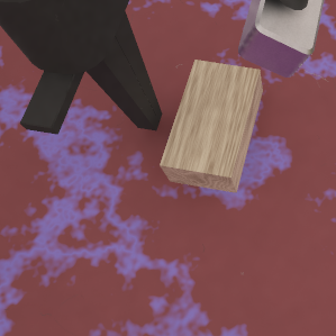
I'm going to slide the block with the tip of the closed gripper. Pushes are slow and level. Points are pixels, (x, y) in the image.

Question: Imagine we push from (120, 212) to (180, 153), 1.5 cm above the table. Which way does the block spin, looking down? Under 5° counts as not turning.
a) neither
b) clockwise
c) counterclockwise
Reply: a
